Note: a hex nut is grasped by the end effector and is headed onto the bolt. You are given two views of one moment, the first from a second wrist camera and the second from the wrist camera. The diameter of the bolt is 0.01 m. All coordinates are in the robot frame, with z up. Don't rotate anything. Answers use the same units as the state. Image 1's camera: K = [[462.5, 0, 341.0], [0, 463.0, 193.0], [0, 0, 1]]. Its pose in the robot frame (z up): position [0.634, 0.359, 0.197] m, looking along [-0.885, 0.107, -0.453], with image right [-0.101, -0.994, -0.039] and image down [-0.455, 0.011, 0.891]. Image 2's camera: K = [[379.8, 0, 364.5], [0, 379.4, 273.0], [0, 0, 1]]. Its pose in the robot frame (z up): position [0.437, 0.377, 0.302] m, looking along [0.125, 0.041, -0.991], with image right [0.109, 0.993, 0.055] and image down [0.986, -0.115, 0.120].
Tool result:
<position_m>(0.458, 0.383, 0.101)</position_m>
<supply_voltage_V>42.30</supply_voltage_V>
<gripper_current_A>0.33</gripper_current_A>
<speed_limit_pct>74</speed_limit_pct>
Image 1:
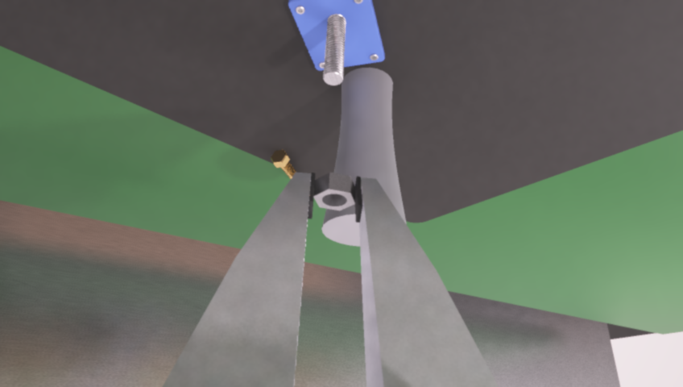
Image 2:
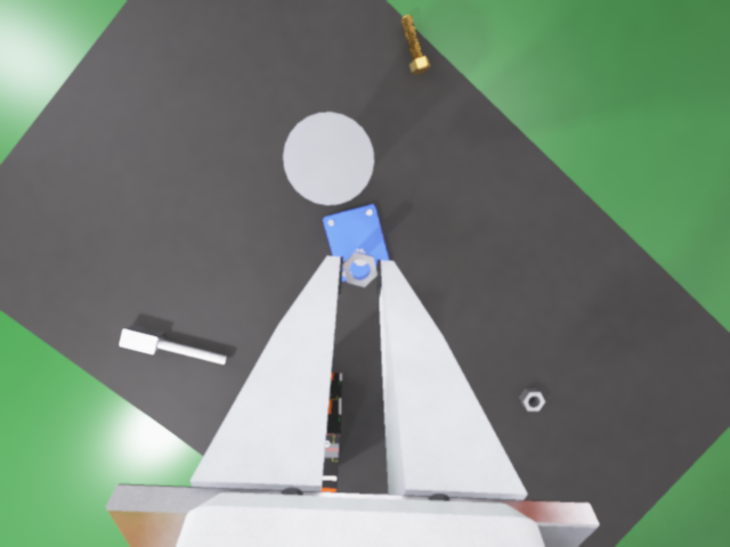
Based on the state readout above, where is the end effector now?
(0.458, 0.383, 0.101)
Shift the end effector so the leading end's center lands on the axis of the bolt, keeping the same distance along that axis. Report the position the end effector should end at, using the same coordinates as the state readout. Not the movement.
(0.459, 0.387, 0.101)
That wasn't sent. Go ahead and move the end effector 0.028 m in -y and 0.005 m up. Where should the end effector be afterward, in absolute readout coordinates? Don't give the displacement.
(0.458, 0.355, 0.106)
